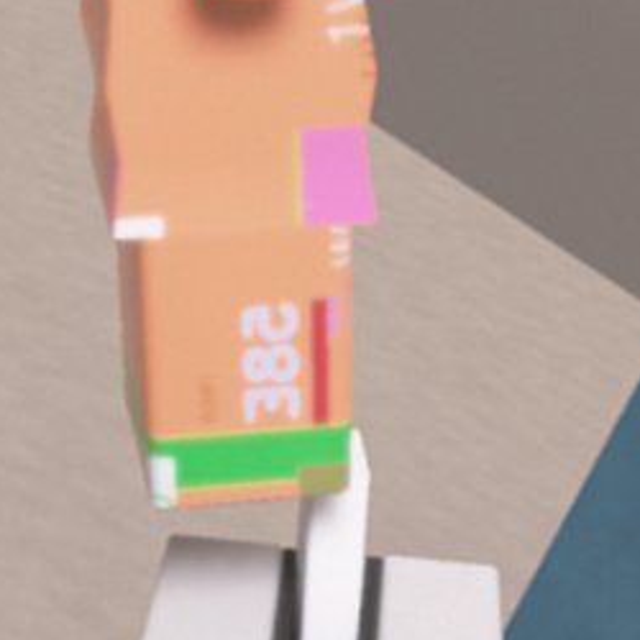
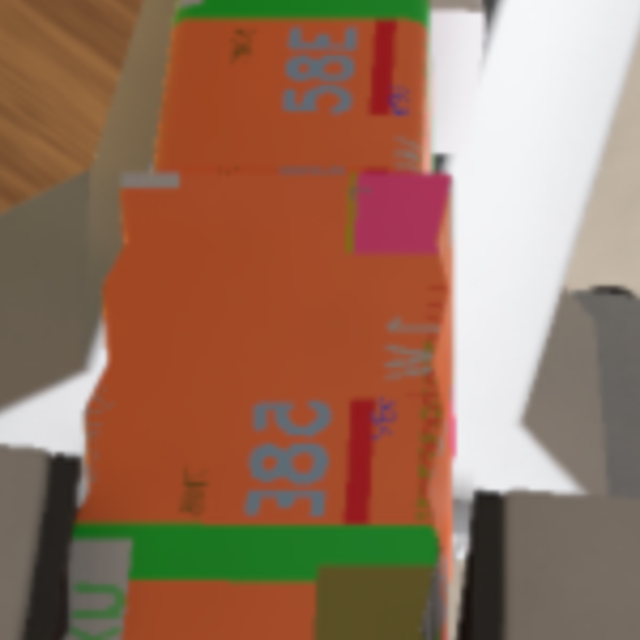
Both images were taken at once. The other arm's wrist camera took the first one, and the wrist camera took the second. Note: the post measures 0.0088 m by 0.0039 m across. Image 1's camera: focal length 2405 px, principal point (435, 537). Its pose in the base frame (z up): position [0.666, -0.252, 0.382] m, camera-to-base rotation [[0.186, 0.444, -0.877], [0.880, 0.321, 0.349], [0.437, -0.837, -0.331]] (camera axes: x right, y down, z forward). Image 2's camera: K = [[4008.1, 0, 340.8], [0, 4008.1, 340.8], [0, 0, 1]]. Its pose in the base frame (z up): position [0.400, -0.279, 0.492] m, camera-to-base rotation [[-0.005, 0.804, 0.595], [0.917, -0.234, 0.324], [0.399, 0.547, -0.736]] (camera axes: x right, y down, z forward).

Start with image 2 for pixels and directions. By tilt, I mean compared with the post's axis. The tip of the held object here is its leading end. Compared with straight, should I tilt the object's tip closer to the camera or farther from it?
Farther from the camera.
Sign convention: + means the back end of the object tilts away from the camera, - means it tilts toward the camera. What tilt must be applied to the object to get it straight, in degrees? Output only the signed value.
-2
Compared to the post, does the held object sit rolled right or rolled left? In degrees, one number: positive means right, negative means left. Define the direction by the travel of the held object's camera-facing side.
-6
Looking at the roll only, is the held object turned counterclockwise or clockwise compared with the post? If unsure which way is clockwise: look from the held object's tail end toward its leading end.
Counterclockwise
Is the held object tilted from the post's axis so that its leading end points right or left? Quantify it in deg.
5° right
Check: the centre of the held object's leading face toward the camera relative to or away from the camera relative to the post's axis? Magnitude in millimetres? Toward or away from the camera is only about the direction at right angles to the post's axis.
1 mm away
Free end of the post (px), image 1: (335, 452)
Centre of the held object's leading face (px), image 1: (234, 444)
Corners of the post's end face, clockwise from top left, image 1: (303, 428), (357, 429), (369, 477), (312, 476)
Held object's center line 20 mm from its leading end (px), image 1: (225, 161)
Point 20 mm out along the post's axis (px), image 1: (354, 170)
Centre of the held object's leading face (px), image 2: (309, 112)
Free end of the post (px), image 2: (442, 82)
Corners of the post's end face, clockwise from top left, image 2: (413, 9), (486, 12), (470, 154), (399, 150)
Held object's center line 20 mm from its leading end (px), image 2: (289, 337)
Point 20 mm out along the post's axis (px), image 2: (466, 289)
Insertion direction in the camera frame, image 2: [-0.04, -0.56, 0.82]
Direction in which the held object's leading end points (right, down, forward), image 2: [0.04, -0.60, 0.80]
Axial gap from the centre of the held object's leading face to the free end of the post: 1 mm
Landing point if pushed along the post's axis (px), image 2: (308, 102)
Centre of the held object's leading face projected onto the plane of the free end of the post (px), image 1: (234, 458)
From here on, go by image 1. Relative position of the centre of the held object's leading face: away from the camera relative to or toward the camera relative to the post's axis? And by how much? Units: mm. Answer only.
2 mm toward
